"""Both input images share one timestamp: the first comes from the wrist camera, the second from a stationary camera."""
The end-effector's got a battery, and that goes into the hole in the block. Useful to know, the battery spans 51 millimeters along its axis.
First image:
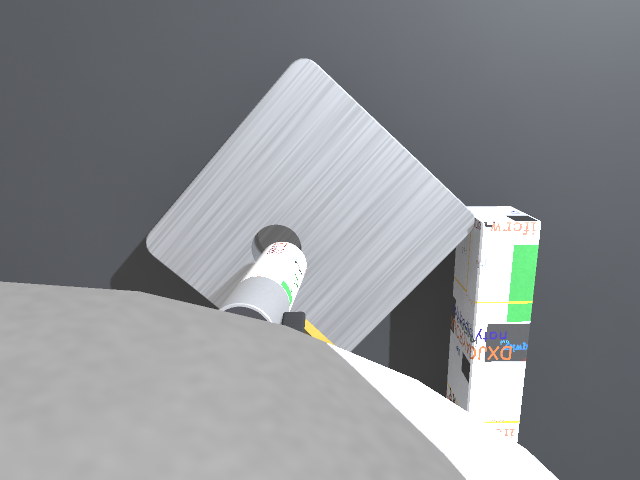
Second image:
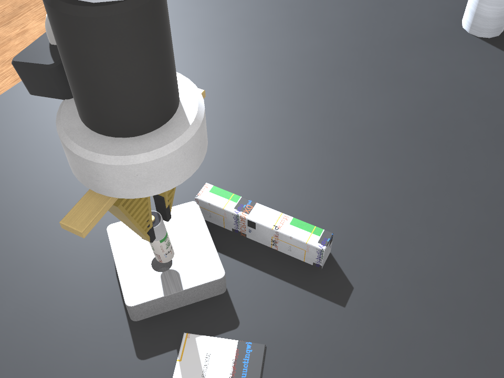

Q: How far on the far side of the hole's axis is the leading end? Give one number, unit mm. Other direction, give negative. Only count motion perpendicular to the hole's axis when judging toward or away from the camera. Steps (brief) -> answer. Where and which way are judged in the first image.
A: The first image: leading end at [283, 264], hole at [276, 248]
The second image: leading end at [164, 254], hole at [161, 263]
Let g be the gap along the axis, d the offset away from the first image's camera, and s the offset to the right in the first image
s ≈ 3.2 mm
In the first image it looks 3.9 mm out along the axis: 0.28 g + 0.96 d - 0.03 s = 3.9
In the second image it looks 5.6 mm out along the axis: 0.56 g - 0.71 d + 0.43 s = 5.6
Solving: g = 9.4 mm, d = 1.4 mm
=> 1.4

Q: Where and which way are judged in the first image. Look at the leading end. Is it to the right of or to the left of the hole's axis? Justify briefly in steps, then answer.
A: Leading end at [283, 264], hole at [276, 248]
Gap along the axis ≈ 9.4 mm
Pushed straight in, it lands at [285, 255]
Its miss has a component of 10.0 px to the right
Scale that way ≈ 3.13 px/mm
Offset = 10.0 / 3.13 = 3.2 mm
=> Right

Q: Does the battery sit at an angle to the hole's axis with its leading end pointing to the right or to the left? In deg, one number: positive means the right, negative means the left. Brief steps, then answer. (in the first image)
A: Leading end at [283, 264]
30 mm back along its center line: [262, 300]
If it were straight, that would be at [275, 301]
The difference has a component of 12.8 px to the left
At about 4.11 px/mm, that's 12.8 / 4.11 = 3.1 mm
Its rear end leans asin(3.1 / 30) = 6° that way, so its leading end points to the right
=> 6
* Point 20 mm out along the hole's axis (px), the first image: [271, 268]
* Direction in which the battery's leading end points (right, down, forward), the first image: [0.10, -0.25, 0.96]
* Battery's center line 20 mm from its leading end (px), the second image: [159, 241]
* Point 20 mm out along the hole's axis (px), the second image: [158, 248]
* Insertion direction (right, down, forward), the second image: [0.00, 0.65, 0.76]
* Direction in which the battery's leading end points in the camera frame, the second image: [0.06, 0.57, 0.82]
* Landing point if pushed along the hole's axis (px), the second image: [166, 261]
